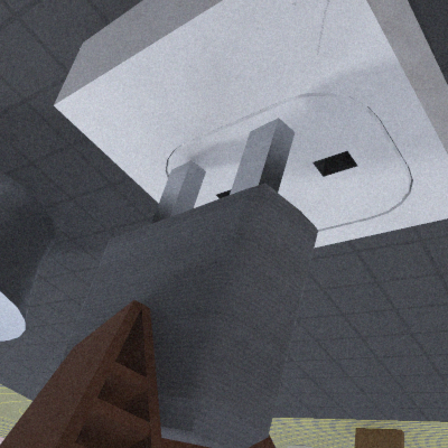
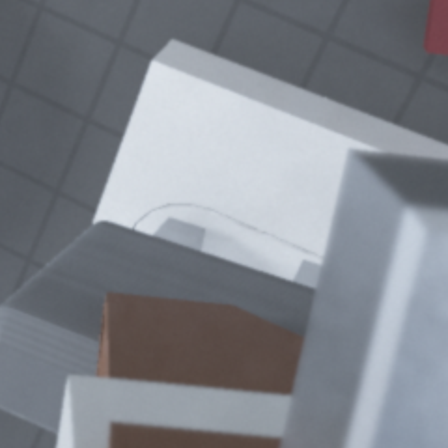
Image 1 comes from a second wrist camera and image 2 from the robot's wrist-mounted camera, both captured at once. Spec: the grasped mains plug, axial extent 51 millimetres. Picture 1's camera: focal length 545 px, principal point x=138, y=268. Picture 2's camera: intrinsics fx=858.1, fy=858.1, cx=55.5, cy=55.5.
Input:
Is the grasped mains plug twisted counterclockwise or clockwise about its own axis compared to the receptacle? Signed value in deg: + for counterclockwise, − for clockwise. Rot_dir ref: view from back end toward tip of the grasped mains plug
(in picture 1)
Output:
10
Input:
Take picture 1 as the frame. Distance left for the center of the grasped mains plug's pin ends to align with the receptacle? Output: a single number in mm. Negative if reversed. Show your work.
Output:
Tip at x=227, y=151, receptacle at x=281, y=181
Gap along the axis ≈ 3.8 mm
Pushed straight in, it lands at x=230, y=136
Its miss has a component of 58.1 px left
Scale that way ≈ 5.35 px/mm
Offset = 58.1 / 5.35 = 10.9 mm
Answer: -10.9
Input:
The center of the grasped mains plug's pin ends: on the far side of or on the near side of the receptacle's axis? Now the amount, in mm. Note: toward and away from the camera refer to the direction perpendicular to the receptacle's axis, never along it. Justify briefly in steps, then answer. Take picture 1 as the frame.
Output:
Picture 1: tip at x=227, y=151, receptacle at x=281, y=181
Picture 2: tip at x=251, y=253, receptacle at x=233, y=322
Let g be the gap along the axis, d the offset away from picture 1's camera, and s the offset to the right in picture 1
s ≈ -10.9 mm
In picture 1 it looks -4.3 mm out along the axis: 0.75 g + 0.66 d + 0.04 s = -4.3
In picture 2 it looks 0.5 mm across the axis (right is positive): -0.75 d + 0.66 s = 0.5
Solving: g = 3.9 mm, d = -10.3 mm
Answer: near side, 10.3 mm
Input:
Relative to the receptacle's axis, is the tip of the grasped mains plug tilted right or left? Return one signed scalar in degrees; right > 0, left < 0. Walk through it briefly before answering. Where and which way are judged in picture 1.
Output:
Tip at x=227, y=151
30 mm back along its center line: x=177, y=299
If it were straight, that would be at x=194, y=294
The difference has a component of 17.4 px left
At about 6.39 px/mm, that's 17.4 / 6.39 = 2.7 mm
Its back end leans asin(2.7 / 30) = 5° that way, so its tip points right
Answer: 5
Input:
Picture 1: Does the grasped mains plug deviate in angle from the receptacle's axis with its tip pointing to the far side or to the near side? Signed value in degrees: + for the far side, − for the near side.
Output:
-7
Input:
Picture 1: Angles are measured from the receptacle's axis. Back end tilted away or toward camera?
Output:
away
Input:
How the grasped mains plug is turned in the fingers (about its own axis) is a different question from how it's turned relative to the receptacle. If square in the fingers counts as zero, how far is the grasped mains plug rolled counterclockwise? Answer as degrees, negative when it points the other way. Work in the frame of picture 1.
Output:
0
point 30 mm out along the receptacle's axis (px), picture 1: x=259, y=315
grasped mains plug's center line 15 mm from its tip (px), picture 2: x=226, y=293
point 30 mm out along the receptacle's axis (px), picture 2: x=210, y=431
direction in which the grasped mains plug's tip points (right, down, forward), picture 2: [0.44, -0.18, 0.88]
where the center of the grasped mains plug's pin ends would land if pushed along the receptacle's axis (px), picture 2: x=253, y=243
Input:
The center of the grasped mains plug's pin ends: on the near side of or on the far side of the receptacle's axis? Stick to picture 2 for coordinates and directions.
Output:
near side
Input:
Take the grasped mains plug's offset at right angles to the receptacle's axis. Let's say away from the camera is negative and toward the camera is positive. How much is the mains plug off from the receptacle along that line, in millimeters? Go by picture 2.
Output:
+14.8 mm
